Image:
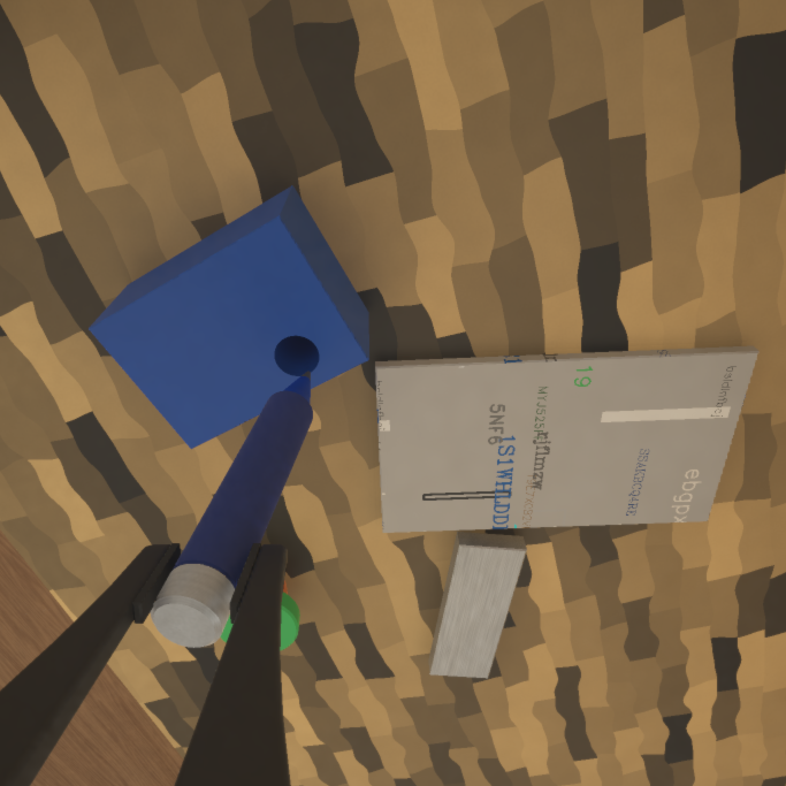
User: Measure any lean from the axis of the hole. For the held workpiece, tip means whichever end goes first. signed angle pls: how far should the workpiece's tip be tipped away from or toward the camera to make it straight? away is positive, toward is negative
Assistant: +2.2°

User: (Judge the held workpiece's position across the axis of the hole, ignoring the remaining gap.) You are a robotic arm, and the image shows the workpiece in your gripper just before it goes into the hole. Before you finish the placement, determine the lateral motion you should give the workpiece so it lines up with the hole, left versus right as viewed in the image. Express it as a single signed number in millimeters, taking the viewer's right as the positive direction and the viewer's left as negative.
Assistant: -4.6 mm

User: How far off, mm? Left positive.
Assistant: -4.6 mm

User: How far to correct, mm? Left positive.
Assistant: 4.6 mm

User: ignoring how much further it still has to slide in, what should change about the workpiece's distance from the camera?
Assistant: make it closer

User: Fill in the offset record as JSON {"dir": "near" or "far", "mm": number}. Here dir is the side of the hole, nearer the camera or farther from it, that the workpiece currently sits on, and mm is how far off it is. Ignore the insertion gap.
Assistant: {"dir": "far", "mm": 2.9}

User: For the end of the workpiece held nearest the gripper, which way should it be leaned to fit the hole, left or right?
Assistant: right

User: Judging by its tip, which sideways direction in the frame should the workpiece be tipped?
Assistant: Left

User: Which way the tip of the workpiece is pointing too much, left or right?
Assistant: It points too much to the right.
